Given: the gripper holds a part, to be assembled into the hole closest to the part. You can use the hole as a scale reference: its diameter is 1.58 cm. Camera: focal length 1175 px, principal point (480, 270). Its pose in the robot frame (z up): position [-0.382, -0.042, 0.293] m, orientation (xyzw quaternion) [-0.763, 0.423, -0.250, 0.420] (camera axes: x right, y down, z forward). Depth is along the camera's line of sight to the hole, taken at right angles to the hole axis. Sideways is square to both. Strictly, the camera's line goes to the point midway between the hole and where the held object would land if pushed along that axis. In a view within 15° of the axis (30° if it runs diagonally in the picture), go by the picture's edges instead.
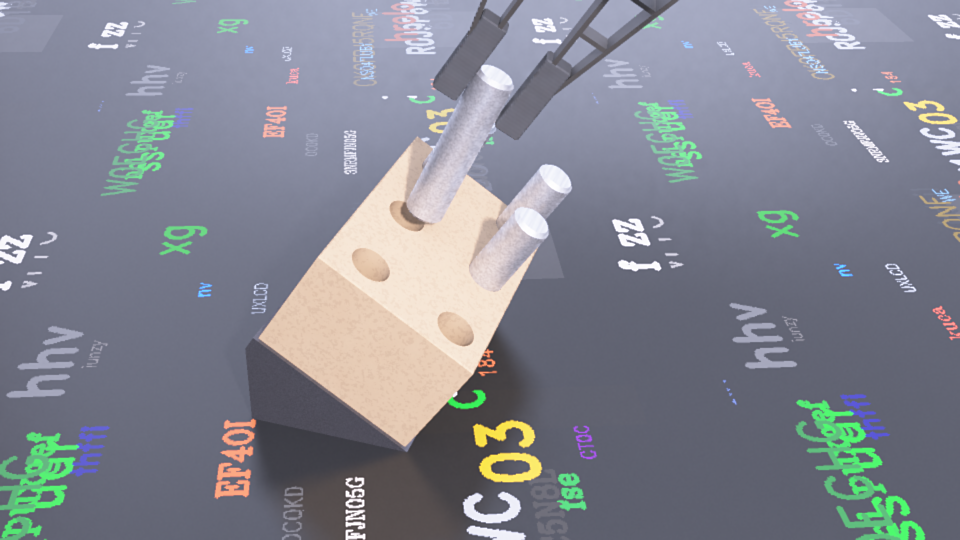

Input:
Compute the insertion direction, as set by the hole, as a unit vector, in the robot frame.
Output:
[-0.14, 0.52, -0.84]
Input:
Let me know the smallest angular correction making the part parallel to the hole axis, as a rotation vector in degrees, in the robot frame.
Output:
[9, -2, -3]
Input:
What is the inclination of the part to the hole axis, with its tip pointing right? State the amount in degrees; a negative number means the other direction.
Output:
9
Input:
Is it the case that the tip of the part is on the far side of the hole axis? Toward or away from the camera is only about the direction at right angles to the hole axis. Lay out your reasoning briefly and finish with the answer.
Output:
Tip at (422, 213), hole at (407, 215)
Gap along the axis ≈ 2.7 mm
Pushed straight in, it lands at (419, 217)
Its miss has a component of 6.3 px to the far side
Scale that way ≈ 1.44 px/mm
Offset = 6.3 / 1.44 = 4.4 mm
Answer: Yes
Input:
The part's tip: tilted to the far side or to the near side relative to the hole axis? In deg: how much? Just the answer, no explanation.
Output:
Near side, 5°
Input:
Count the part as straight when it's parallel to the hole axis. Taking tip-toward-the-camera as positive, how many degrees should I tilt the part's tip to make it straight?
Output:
-5 degrees
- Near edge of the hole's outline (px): (399, 225)
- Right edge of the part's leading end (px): (436, 221)
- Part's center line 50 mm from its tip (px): (478, 109)
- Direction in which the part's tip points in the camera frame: [-0.44, 0.75, 0.50]
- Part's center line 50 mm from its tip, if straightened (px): (492, 124)
